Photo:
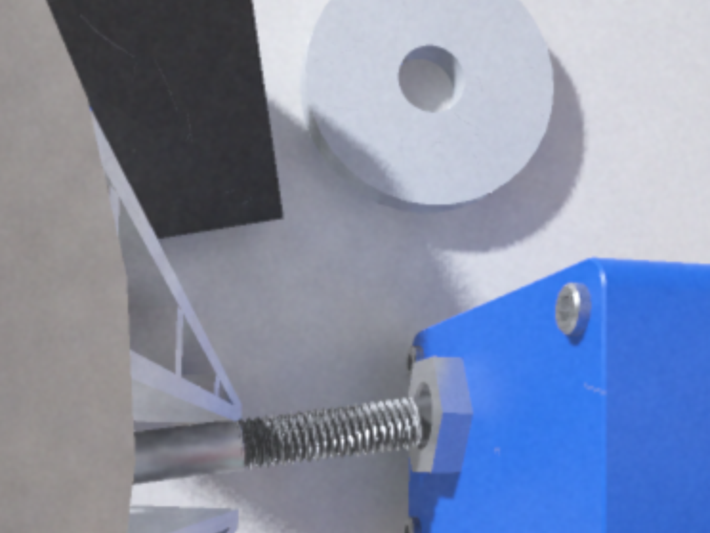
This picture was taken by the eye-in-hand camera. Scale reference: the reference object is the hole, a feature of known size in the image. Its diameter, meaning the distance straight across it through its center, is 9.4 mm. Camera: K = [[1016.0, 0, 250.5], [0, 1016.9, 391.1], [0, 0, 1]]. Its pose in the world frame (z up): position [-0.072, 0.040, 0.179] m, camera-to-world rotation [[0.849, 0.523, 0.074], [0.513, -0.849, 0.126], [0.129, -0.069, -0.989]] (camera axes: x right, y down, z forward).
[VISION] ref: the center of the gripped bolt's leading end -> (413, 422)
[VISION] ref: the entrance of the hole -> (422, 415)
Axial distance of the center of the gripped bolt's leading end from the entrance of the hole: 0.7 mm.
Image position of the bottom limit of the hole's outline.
(421, 446)
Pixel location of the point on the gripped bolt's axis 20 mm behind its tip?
(286, 438)
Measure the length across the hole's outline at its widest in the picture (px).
62
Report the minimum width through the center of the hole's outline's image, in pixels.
18
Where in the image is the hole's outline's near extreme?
(431, 415)
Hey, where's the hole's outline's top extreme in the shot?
(423, 384)
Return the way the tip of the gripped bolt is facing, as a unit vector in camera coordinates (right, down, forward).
[0.98, -0.12, 0.14]
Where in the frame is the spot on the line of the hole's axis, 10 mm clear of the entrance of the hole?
(357, 413)
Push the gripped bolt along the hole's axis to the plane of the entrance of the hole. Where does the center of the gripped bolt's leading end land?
(418, 422)
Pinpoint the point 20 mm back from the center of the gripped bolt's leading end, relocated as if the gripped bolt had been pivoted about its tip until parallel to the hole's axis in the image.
(284, 418)
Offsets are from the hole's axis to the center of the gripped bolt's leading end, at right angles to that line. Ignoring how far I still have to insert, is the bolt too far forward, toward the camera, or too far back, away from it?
It's too far back.
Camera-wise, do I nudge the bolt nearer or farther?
nearer
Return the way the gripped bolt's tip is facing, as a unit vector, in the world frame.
[0.78, 0.62, -0.01]
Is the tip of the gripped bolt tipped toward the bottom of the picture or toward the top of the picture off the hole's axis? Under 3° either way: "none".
Up
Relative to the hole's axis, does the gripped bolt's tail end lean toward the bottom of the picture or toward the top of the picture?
Down
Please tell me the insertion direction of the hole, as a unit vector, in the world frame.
[0.87, 0.49, 0.00]
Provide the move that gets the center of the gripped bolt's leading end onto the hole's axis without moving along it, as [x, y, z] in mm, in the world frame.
[-0.5, 0.8, 1.9]
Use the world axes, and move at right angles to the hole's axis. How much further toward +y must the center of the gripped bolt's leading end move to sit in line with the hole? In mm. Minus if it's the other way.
0.8
